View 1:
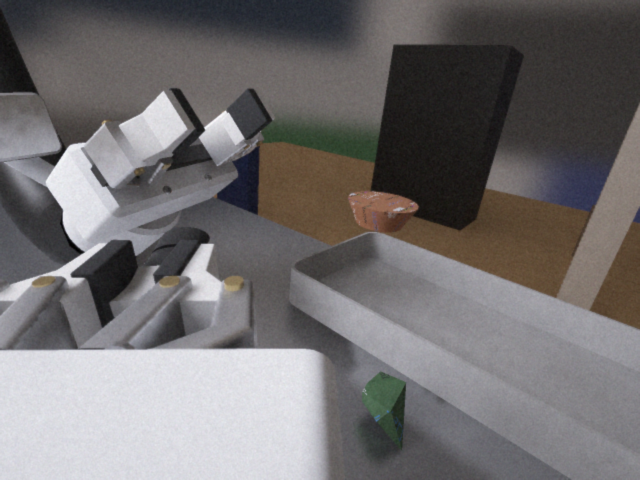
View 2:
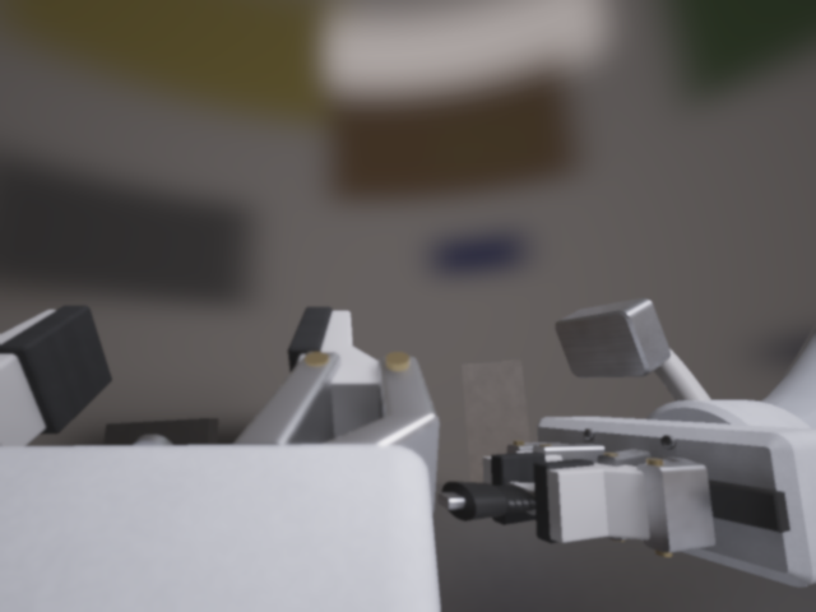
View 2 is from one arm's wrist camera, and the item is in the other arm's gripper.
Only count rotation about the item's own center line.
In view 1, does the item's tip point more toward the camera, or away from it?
Away
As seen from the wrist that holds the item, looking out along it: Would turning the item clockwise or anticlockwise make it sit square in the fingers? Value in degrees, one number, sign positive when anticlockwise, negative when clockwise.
-5
